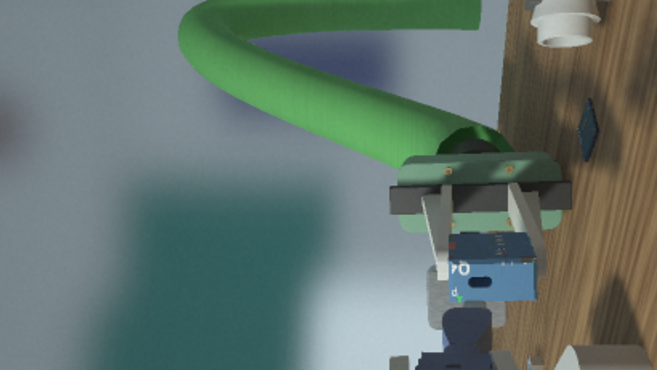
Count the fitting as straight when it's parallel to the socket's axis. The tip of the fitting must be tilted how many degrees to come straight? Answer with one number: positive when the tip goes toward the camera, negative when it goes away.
+2°

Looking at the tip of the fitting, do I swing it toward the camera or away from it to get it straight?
Toward

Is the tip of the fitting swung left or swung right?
It's swung right.

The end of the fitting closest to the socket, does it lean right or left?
It leans right.

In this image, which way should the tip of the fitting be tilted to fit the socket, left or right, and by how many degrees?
Left, 6 degrees

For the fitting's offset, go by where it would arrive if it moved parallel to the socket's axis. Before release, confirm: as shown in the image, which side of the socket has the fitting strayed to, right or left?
Left

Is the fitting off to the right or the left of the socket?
It's off to the left.

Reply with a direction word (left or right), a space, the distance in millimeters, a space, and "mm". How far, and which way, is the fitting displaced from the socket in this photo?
left 2.4 mm

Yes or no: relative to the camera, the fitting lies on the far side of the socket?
No

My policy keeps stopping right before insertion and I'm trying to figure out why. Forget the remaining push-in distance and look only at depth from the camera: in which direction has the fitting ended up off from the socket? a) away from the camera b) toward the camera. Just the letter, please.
b

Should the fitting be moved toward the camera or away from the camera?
away from the camera
